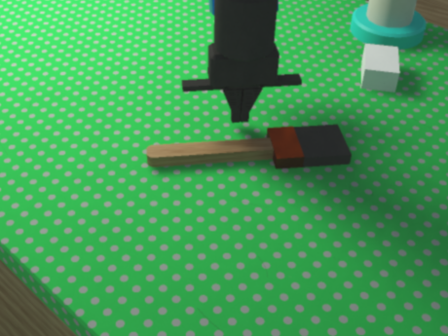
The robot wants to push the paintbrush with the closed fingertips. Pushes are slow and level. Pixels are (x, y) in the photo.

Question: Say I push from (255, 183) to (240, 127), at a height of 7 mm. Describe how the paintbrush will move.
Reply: It slides, and turns clockwise by about 30° (seen from above).
